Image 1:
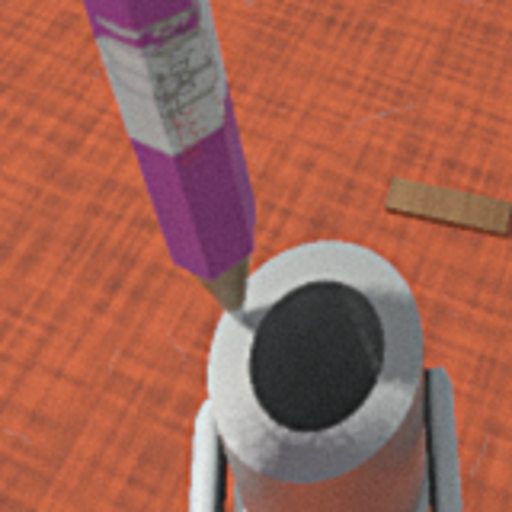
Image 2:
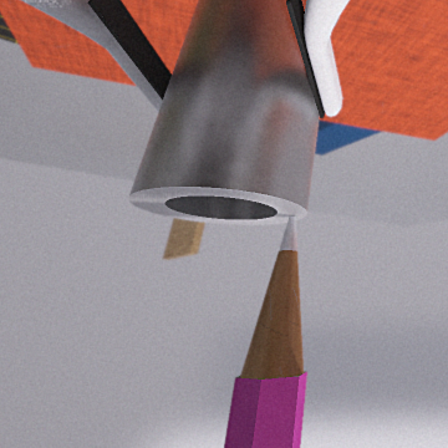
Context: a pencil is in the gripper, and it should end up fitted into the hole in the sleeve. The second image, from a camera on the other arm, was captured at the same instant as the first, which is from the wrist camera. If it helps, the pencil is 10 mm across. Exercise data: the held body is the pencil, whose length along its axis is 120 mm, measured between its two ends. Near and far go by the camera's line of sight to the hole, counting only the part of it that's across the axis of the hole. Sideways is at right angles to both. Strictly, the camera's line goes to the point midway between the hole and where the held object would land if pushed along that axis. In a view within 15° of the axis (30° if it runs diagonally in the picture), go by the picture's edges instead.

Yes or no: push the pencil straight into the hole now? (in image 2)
No. Move the pencil 10.7 mm to the left. Then push it straight in.
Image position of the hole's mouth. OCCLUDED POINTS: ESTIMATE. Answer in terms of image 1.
[317, 352]
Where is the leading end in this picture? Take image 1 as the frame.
[239, 317]
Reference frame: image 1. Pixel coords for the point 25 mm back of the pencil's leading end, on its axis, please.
[210, 217]
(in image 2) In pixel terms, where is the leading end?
[292, 216]
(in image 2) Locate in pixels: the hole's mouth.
[223, 209]
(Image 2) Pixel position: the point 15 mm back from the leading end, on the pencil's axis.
[279, 322]
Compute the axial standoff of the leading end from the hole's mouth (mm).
0.2 mm
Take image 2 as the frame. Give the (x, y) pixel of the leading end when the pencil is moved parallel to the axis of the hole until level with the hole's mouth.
[292, 215]
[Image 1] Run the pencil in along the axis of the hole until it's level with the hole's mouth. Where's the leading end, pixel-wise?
[239, 318]
